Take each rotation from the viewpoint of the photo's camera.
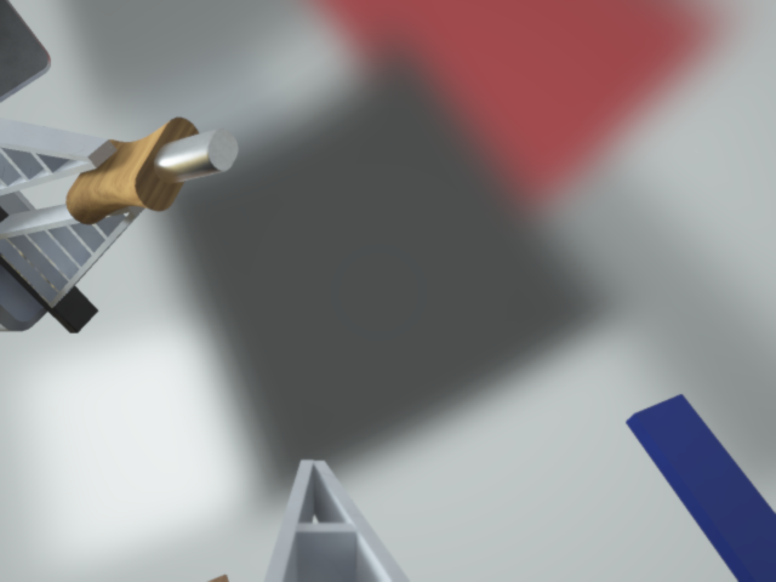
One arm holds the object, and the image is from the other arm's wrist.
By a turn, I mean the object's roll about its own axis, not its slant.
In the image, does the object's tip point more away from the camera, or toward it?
Toward

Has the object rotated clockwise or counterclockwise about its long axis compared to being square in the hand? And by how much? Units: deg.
14 degrees counterclockwise

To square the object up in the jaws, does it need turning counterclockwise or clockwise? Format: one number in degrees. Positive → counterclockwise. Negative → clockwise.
-14
